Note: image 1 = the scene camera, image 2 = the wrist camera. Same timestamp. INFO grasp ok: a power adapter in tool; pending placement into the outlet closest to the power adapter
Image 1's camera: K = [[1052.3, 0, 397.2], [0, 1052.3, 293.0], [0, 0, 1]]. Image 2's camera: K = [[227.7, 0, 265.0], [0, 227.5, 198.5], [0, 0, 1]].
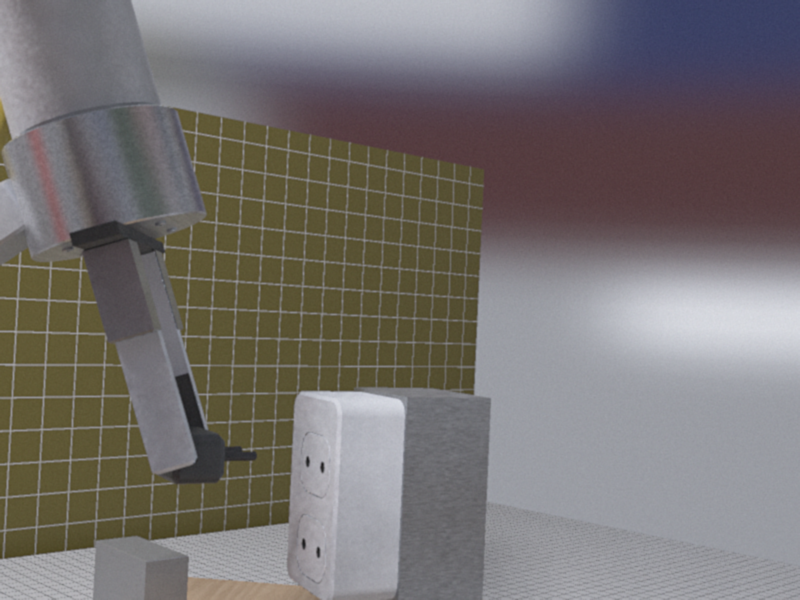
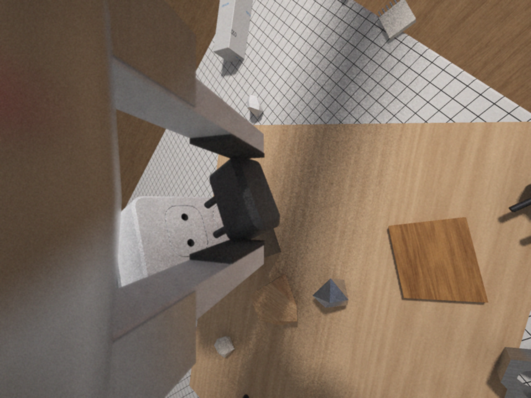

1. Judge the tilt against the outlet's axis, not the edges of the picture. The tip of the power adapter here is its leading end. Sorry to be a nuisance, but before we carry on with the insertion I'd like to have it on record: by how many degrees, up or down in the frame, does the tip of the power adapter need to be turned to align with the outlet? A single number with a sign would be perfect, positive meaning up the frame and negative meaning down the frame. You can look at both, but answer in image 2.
+2.3°
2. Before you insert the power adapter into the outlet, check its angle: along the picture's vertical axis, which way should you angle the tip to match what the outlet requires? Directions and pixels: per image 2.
Up
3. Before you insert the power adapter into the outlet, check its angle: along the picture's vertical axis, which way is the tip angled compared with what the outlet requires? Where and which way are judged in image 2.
Down
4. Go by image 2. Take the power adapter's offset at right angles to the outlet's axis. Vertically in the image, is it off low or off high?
Low
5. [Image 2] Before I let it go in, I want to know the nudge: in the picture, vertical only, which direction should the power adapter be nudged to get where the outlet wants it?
Up
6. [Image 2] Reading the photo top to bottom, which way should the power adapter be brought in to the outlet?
Toward the top
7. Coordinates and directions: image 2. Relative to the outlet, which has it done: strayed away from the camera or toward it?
toward
